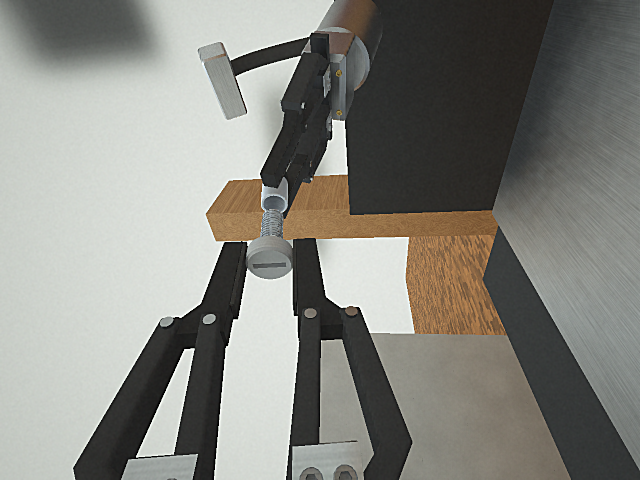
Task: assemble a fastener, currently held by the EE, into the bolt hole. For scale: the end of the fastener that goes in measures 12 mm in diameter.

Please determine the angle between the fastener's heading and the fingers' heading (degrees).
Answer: 6°
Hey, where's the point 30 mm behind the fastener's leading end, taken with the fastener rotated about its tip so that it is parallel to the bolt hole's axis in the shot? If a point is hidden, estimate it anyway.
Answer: (271, 256)
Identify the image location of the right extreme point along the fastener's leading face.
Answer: (283, 217)
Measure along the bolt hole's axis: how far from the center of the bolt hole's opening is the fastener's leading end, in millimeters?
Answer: 15 mm
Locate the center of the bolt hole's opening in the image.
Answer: (274, 204)
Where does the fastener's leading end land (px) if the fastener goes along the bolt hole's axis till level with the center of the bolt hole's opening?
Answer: (273, 199)
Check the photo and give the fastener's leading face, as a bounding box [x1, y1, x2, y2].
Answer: [262, 208, 283, 224]
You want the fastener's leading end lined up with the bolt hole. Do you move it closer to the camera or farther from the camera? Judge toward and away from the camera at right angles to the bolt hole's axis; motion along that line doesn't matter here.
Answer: Farther
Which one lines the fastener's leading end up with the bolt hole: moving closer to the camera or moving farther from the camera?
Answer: Farther
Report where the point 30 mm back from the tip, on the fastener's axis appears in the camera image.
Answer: (270, 254)
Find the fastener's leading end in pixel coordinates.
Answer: (273, 216)
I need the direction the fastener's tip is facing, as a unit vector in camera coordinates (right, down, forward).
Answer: [-0.07, -0.68, 0.73]
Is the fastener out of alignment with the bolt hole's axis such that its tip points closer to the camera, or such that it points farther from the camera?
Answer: Farther
